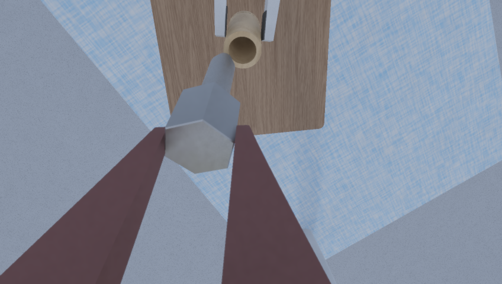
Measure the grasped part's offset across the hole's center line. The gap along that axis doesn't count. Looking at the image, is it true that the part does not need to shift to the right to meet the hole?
No
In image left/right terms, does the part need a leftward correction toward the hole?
No
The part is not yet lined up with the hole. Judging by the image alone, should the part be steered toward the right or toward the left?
Toward the right
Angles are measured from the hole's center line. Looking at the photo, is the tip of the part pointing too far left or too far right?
It's pointing too far right.
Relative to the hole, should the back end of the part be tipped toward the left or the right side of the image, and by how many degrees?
Toward the right side, 2 degrees
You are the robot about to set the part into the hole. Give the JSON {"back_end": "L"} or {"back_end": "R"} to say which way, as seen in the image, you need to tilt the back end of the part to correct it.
{"back_end": "R"}
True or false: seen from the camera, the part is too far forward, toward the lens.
False
